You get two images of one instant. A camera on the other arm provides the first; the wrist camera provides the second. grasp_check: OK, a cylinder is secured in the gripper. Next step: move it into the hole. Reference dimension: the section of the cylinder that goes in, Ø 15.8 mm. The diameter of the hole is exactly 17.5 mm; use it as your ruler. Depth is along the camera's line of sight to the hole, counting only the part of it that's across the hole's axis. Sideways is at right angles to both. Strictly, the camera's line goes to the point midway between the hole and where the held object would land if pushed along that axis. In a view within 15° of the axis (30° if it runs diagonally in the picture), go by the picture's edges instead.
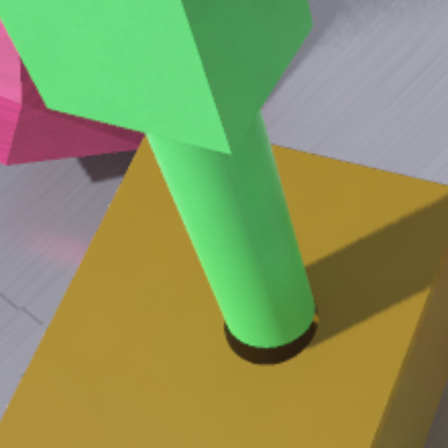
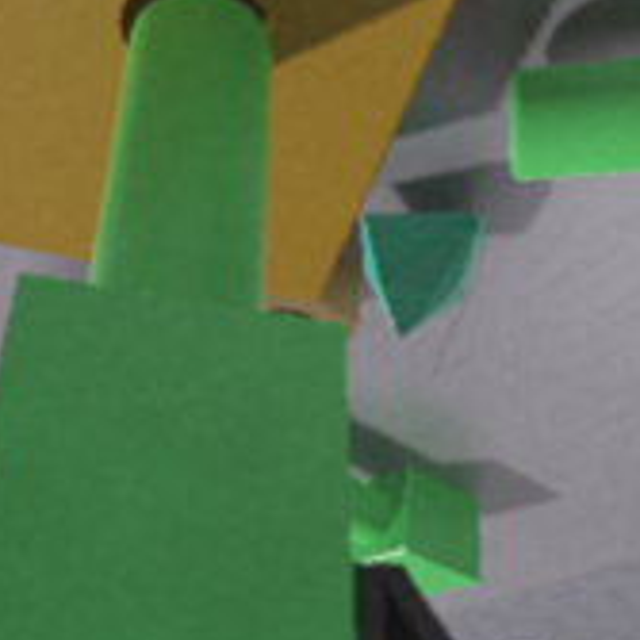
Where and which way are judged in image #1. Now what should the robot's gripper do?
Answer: Tilt the cylinder's tail end 8° to the left and 5° toward the viewer, pivoting on its tip. Shift the cylinder 0.7 mm to the left. Then slide it straight in.
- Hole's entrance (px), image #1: [271, 322]
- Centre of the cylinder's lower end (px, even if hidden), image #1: [271, 315]
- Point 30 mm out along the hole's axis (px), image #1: [208, 218]
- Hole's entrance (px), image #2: [196, 34]
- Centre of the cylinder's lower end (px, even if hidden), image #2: [201, 48]
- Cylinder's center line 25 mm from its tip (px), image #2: [185, 201]
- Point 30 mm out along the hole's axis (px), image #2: [163, 250]
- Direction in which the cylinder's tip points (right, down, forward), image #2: [0.02, -0.81, 0.59]
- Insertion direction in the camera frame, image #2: [0.08, -0.89, 0.45]
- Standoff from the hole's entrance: 2.3 mm
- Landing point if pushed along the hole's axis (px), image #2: [203, 33]
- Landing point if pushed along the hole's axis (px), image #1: [275, 321]
